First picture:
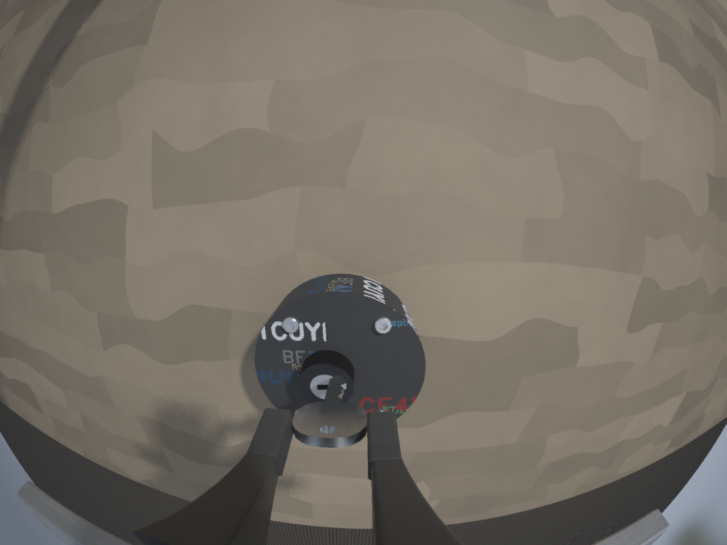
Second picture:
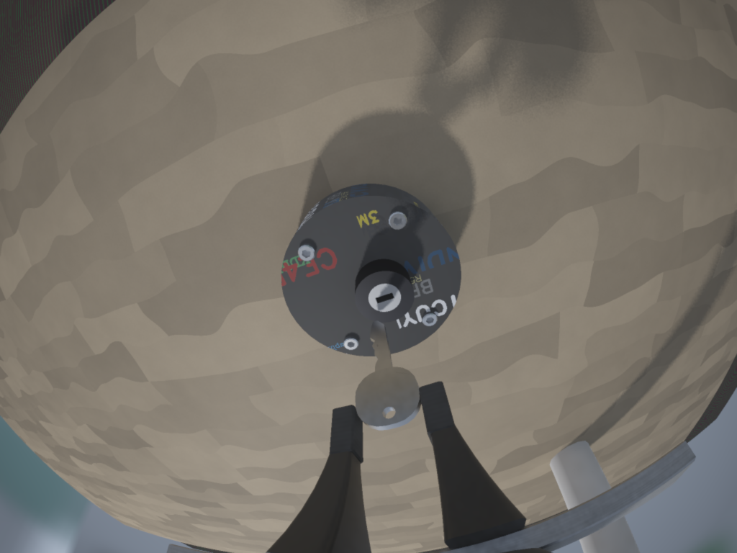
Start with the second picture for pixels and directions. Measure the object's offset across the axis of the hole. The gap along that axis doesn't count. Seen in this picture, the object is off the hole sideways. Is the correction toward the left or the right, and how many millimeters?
Toward the right, 4.3 mm

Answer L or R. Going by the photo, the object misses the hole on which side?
L

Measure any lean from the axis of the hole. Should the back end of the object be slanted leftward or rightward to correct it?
It should be slanted leftward.

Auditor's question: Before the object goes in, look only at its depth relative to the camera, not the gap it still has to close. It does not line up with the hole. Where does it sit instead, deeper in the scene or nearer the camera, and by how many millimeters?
Deeper in the scene, 8.5 mm

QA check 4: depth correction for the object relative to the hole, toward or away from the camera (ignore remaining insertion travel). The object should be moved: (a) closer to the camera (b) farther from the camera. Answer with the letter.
a

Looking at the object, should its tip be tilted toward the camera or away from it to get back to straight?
away

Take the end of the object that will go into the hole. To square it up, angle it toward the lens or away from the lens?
Away from the lens
